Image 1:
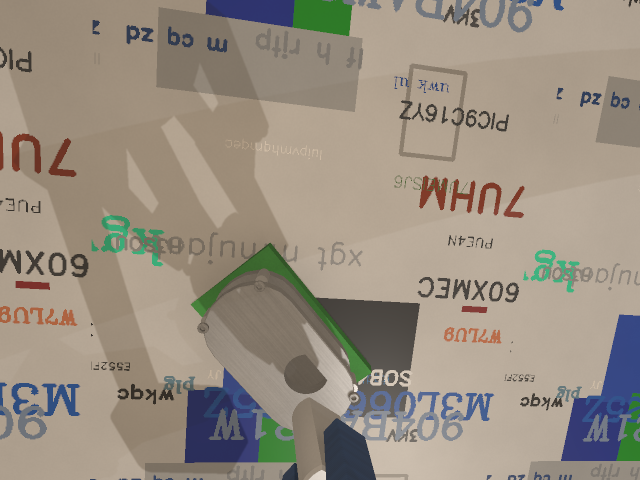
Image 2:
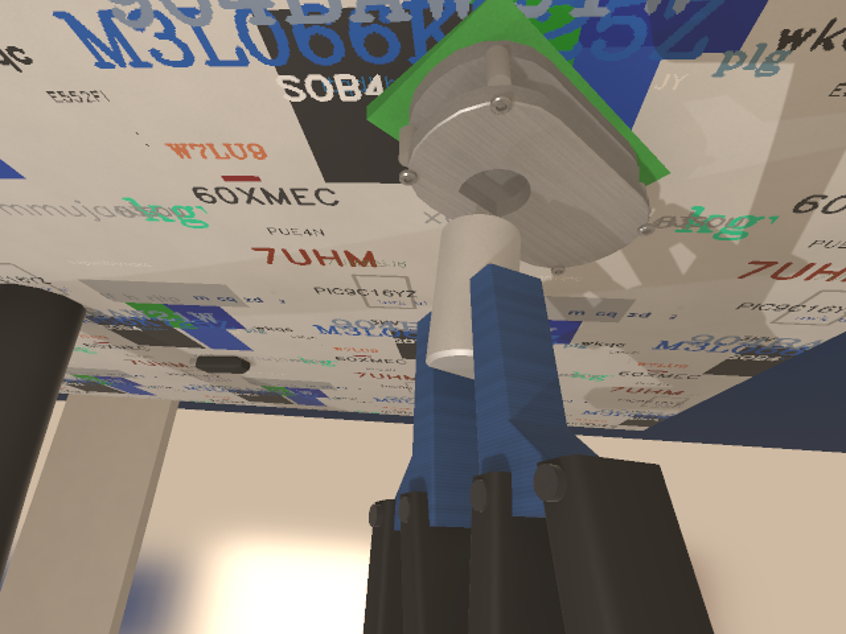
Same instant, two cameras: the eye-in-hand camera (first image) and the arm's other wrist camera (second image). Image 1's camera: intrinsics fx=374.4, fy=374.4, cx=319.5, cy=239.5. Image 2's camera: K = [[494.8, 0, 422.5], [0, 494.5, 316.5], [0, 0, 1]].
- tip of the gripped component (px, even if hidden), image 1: (315, 415)
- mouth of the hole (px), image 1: (306, 374)
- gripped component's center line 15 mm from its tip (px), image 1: (321, 444)
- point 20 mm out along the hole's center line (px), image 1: (305, 405)
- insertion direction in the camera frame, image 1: [-0.03, -0.23, 0.97]
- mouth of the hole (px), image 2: (494, 194)
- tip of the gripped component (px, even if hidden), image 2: (480, 235)
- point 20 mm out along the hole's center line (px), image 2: (499, 260)
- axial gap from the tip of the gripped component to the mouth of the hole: 0.0169 m
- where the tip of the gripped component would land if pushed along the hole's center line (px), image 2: (477, 179)
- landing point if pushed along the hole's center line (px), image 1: (315, 388)
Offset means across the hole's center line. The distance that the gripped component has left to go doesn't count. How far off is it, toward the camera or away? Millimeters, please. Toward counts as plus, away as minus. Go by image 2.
+6.5 mm
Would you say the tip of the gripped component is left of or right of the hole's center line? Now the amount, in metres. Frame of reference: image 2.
0.0039 m left
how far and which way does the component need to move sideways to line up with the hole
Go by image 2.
3.9 mm right
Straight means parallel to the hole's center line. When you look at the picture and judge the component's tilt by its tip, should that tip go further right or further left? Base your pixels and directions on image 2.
The tip should go further left.
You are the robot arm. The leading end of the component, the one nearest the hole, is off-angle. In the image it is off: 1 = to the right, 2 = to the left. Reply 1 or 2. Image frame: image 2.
1
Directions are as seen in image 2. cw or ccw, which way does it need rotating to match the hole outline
cw
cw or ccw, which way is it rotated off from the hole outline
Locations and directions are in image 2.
ccw
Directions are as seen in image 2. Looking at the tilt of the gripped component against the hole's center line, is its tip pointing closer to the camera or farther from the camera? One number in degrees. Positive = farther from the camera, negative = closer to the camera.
0
